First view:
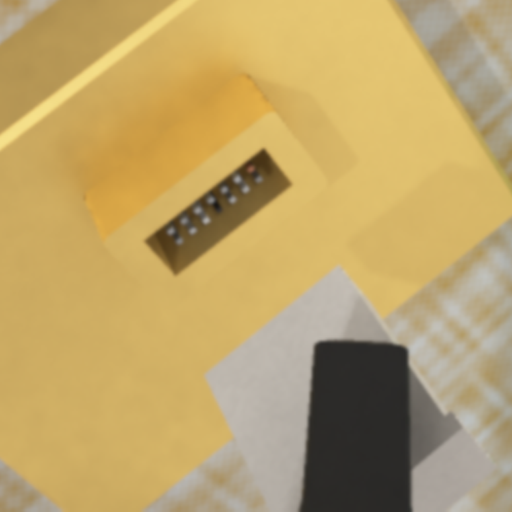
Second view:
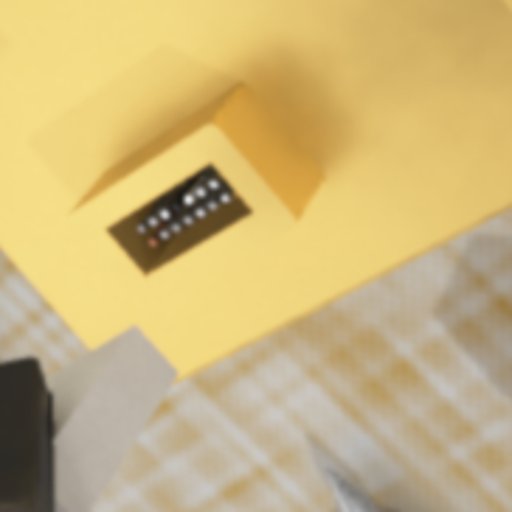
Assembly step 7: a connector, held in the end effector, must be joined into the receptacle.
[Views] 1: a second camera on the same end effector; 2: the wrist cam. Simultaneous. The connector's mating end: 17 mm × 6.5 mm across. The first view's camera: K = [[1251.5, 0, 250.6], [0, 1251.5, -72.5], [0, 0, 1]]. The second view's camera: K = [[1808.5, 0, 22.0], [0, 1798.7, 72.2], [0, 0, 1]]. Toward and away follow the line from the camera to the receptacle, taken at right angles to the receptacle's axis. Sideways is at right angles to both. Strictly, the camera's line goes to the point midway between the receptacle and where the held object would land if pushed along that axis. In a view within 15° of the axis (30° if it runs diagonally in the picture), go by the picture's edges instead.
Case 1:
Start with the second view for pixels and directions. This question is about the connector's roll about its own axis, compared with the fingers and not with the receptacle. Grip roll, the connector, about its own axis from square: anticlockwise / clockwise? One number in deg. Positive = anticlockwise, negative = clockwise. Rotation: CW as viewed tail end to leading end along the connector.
32
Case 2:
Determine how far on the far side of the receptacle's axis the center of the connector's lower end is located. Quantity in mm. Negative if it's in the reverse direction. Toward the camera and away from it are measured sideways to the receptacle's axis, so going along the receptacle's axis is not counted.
1.0
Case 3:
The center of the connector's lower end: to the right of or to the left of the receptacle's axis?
Right
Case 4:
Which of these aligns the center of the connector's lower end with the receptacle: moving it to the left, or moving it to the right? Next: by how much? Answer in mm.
Left, 3.3 mm
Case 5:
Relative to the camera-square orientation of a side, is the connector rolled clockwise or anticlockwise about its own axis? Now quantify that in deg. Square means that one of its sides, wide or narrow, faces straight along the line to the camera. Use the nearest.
Clockwise, 18 degrees
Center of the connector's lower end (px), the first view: [286, 335]
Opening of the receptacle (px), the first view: [219, 212]
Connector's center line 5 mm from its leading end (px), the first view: [306, 368]
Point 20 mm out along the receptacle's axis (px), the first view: [283, 318]
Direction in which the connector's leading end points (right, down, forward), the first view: [-0.36, -0.37, 0.86]
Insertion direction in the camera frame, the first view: [-0.36, -0.37, 0.86]
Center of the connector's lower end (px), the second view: [103, 379]
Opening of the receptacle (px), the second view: [177, 221]
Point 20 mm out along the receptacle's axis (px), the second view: [103, 322]
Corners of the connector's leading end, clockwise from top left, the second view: [30, 386], [136, 322], [180, 371], [72, 432]
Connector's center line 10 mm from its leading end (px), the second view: [60, 440]
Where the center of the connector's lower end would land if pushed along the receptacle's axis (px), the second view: [197, 244]
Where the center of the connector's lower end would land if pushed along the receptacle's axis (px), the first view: [204, 195]
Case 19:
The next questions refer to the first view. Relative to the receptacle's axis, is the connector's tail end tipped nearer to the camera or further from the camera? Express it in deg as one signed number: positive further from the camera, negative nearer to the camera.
0
